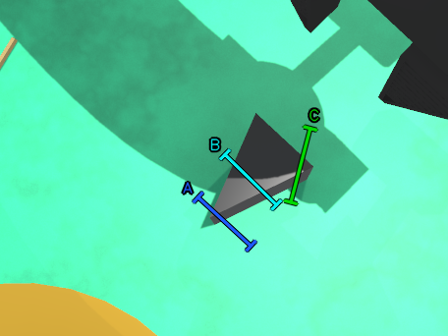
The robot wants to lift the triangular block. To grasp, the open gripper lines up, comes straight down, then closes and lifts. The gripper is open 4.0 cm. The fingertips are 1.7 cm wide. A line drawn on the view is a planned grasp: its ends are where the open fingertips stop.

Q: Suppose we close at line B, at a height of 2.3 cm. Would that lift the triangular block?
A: Yes.
